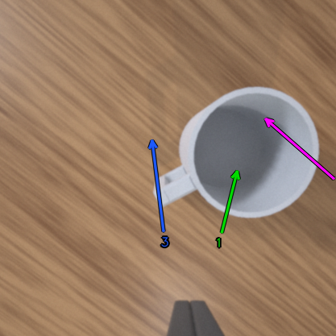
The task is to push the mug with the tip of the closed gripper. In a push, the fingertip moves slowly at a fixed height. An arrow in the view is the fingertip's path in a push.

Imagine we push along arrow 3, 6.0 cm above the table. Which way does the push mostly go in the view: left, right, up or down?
up

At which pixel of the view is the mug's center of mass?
(224, 154)

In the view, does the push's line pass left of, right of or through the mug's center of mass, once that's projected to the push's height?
Left of it

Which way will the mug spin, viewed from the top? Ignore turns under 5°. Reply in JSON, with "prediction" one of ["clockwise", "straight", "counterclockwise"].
{"prediction": "clockwise"}
